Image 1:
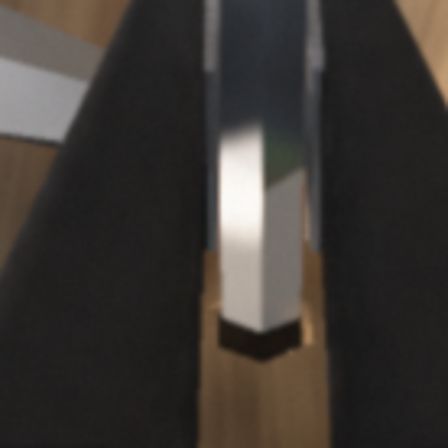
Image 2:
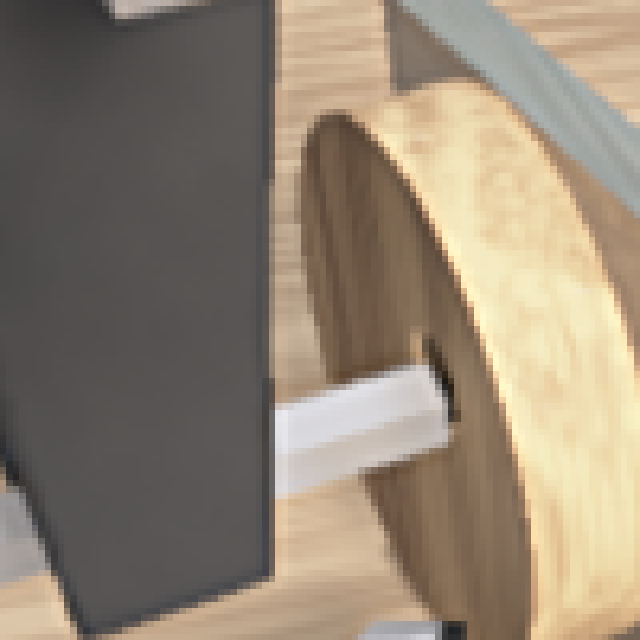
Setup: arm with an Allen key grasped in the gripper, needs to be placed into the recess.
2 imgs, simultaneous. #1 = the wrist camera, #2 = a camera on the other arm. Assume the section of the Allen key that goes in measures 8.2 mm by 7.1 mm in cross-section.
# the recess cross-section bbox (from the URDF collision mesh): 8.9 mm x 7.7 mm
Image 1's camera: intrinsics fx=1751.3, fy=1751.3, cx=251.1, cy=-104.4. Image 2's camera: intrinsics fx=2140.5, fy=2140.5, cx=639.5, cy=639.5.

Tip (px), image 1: (261, 306)
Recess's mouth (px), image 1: (260, 323)
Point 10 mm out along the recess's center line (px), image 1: (260, 234)
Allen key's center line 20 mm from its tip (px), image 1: (261, 122)
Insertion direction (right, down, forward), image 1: [0.00, 0.89, 0.45]
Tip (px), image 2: (434, 402)
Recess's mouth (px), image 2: (434, 380)
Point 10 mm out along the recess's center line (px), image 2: (327, 414)
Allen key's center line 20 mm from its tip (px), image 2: (217, 469)
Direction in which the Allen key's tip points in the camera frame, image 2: [0.88, -0.32, 0.34]
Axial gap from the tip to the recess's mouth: 0.1 mm
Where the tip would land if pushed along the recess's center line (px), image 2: (436, 401)
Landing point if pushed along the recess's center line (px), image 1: (261, 307)
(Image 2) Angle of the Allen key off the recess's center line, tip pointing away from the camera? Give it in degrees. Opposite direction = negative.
0
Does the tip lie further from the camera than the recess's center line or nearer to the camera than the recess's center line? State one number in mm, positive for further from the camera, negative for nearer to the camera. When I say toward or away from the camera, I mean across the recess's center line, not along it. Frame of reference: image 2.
1.4
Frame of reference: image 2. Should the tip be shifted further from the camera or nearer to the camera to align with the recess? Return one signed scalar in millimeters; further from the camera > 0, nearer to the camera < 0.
-1.4
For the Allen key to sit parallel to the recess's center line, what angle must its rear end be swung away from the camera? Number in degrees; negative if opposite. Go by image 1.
0
